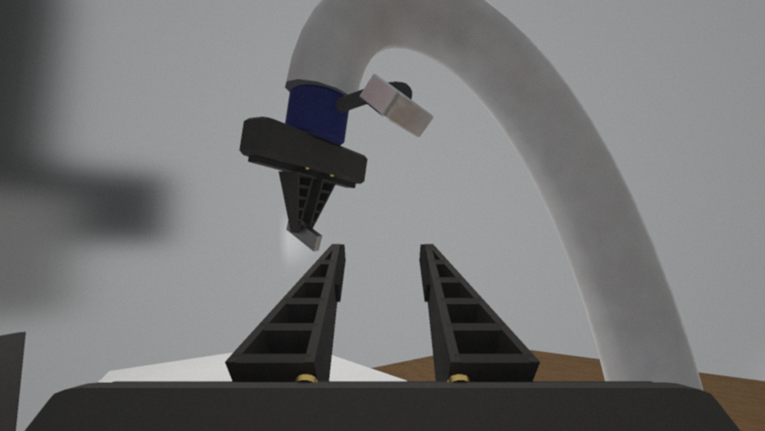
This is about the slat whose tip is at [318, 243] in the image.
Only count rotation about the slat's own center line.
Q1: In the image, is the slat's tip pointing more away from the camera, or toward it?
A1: toward
